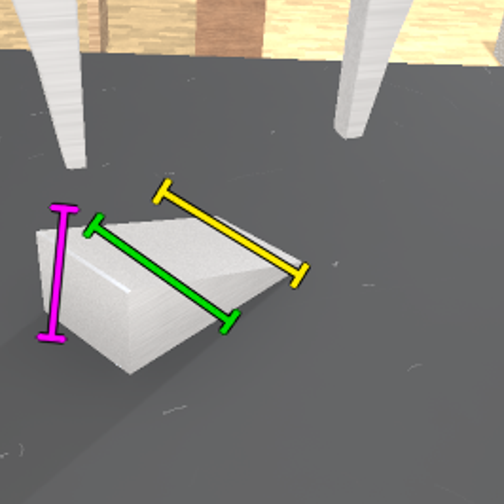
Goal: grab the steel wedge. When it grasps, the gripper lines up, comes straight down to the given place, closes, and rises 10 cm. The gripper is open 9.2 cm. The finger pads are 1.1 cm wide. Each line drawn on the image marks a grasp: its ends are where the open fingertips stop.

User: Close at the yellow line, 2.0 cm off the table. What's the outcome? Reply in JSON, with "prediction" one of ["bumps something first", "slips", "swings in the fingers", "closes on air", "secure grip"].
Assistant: {"prediction": "closes on air"}
